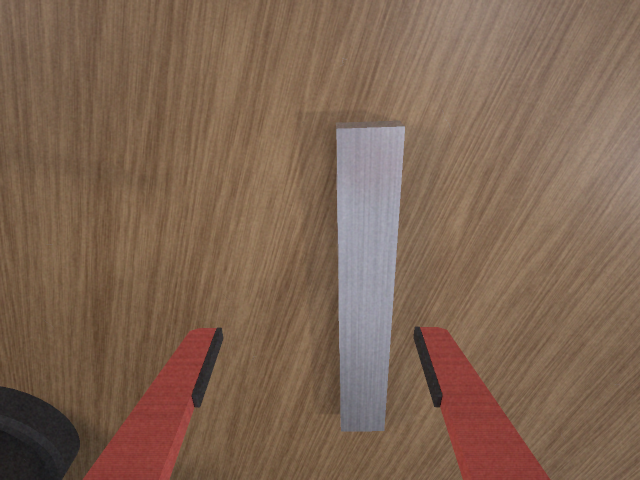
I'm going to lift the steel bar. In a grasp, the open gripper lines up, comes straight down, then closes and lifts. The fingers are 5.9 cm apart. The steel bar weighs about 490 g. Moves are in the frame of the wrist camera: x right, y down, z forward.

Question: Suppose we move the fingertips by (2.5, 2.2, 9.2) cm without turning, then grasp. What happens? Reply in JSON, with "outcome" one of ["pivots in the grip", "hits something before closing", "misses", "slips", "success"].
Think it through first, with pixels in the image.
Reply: Open fingertips: (309, 331) and (416, 331)
Their height above the table: 0.4 cm
Way in: clear.
The fingers overlap it by 0.9 cm from their tips.
Width at the pads: 2.6 cm
Once gripped, the pads press on it head-on.
Weight: about 490 g
Center of mass: (364, 306), 2.0 cm horizontally from the middle of where it's gripped
The pads can hold that.
Answer: {"outcome": "success"}

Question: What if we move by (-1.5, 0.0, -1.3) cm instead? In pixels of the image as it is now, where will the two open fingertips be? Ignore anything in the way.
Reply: (156, 343) and (369, 342)

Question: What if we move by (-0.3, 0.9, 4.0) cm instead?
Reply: (240, 331) and (382, 330)

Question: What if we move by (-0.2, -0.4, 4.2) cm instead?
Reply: (244, 298) and (384, 297)
